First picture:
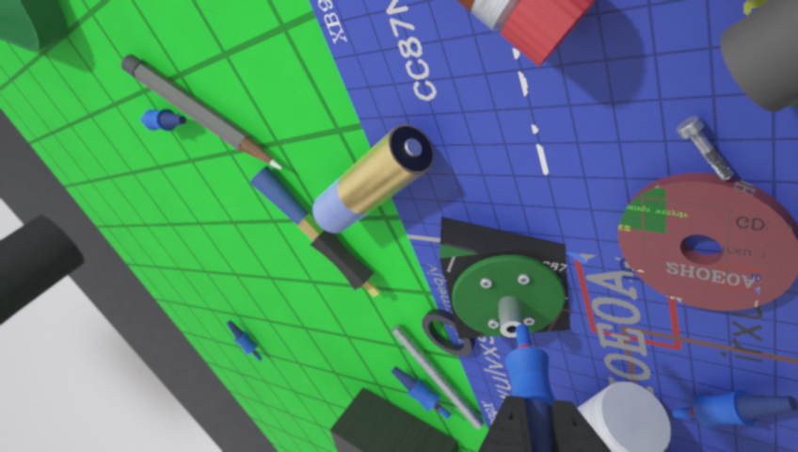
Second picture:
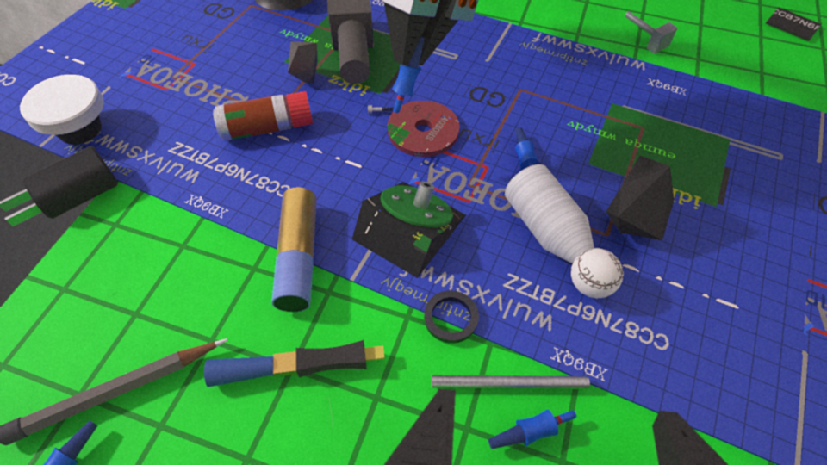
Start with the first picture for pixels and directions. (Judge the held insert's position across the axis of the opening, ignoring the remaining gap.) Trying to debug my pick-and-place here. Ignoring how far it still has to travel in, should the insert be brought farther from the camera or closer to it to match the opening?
Farther

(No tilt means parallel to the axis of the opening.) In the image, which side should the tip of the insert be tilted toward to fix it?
Right

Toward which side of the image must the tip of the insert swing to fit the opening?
Right

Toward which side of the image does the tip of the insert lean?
Left

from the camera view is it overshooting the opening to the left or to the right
to the right
